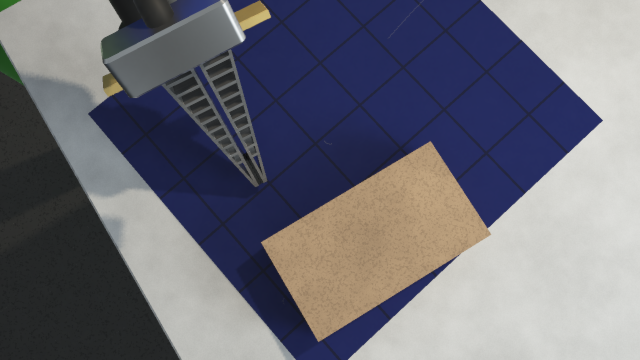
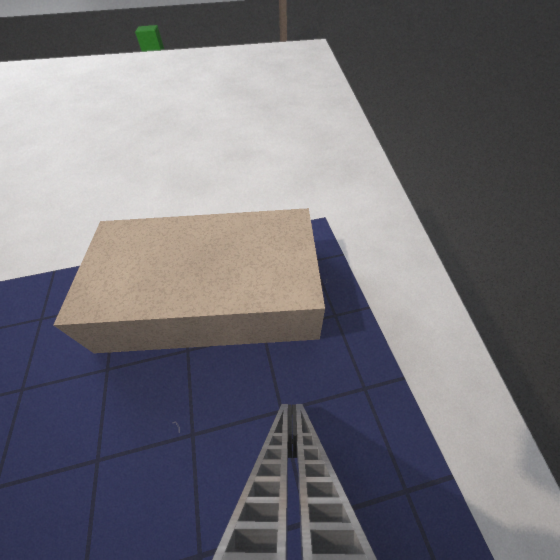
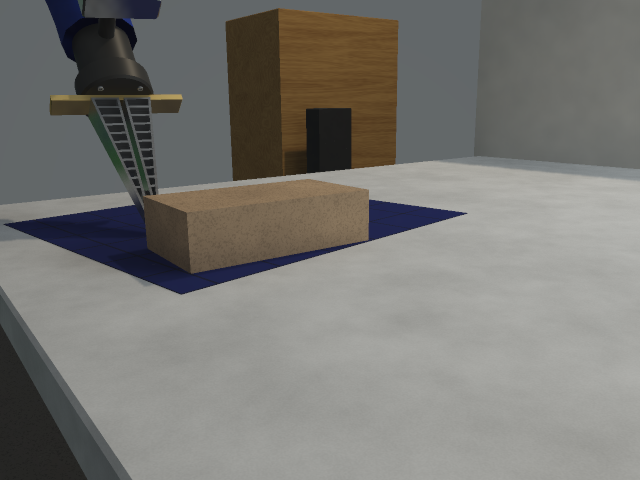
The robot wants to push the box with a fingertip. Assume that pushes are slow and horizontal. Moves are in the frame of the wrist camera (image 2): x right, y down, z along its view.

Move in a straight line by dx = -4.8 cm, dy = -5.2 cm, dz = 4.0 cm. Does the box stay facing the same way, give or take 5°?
Yes

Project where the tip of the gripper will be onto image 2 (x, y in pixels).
[217, 307]

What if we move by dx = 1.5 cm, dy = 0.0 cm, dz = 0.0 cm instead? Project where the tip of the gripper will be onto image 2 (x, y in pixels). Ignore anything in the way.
[321, 414]

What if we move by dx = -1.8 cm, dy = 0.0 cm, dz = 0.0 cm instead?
[257, 414]

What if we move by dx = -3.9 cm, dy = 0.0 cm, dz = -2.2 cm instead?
[207, 437]

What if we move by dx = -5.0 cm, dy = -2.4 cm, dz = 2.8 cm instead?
[209, 354]

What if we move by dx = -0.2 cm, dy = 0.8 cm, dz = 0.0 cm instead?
[288, 428]

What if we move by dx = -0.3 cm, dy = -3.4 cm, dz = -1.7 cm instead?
[287, 357]

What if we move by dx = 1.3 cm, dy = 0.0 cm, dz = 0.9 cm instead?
[315, 406]
